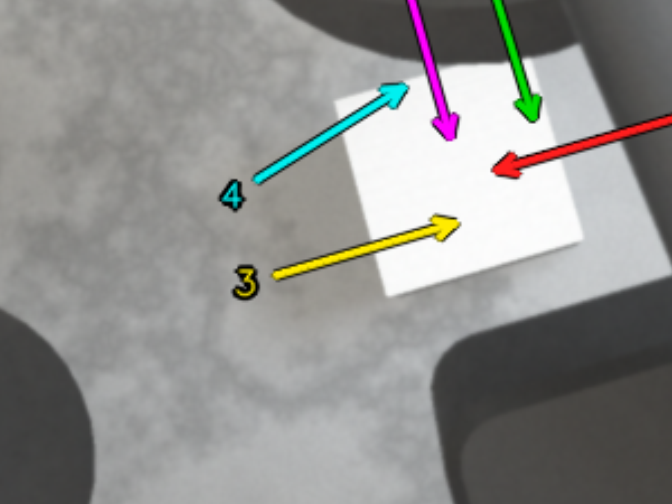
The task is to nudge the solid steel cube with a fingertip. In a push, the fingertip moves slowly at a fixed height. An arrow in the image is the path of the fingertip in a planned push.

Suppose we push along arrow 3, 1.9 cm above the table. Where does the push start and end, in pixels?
From (276, 275) to (454, 223)

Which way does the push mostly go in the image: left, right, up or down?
right

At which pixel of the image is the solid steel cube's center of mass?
(461, 177)

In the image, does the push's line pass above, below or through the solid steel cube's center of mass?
Below it

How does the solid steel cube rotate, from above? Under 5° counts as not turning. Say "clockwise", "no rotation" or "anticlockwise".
anticlockwise
